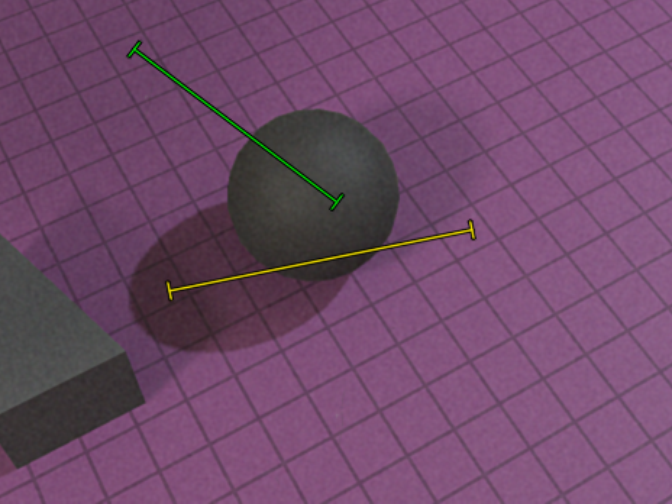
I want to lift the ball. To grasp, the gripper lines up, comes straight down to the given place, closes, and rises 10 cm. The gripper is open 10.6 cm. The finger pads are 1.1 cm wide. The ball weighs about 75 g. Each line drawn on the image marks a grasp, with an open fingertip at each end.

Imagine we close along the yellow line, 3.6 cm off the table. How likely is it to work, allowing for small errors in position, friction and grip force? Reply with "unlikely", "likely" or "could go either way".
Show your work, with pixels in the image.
Open fingertips: (169, 290) and (471, 229)
Way in: clear.
The fingers overlap it by 1.3 cm from their tips.
They only catch its edge, so the first finger pushes it aside.
Answer: unlikely
